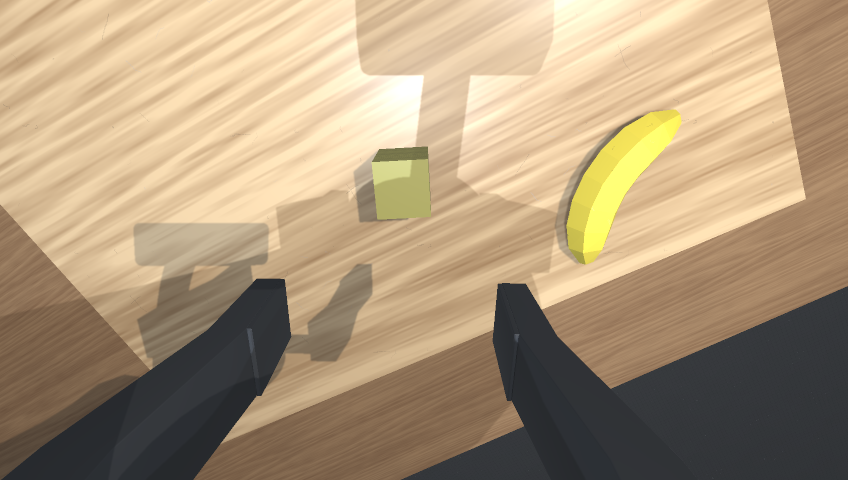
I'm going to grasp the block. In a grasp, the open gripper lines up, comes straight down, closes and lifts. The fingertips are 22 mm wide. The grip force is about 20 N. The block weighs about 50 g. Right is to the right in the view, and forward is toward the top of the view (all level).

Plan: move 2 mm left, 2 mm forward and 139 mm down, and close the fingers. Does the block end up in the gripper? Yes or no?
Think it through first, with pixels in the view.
Open fingertips: (350, 190) and (458, 193)
Their height above the table: 40 mm
Way in: clear.
The fingers overlap it by 4 mm from their tips.
Width at the pads: 34 mm
Once gripped, the pads press on it head-on.
Weight: about 50 g
Center of mass: (403, 181), 2 mm horizontally from the middle of where it's gripped
The pads can hold that.
Answer: Yes

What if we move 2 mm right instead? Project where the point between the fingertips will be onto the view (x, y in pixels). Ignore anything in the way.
(397, 310)

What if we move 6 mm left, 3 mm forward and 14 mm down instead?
(377, 283)
